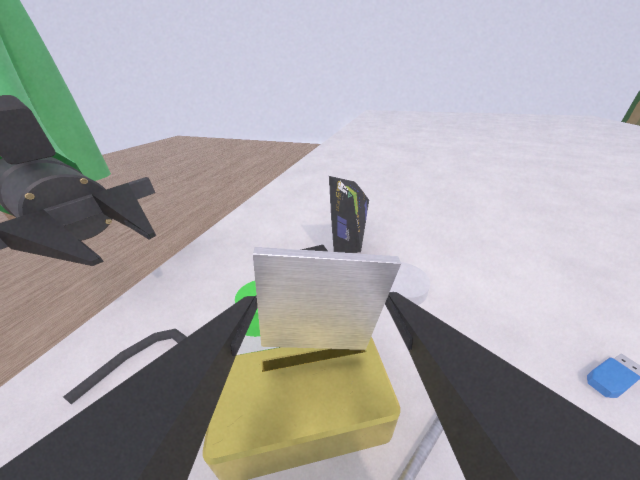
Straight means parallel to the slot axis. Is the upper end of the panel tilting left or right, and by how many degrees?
Right, 6 degrees

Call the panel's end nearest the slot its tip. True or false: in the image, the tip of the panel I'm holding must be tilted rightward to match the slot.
True

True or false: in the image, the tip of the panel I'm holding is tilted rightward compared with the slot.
False

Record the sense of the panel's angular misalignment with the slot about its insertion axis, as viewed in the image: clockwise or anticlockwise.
clockwise

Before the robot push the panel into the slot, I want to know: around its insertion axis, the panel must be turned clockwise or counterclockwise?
Counterclockwise

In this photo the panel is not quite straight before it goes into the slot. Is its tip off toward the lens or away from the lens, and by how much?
Away from the lens, 6°

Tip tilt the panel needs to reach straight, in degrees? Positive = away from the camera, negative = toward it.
-6°
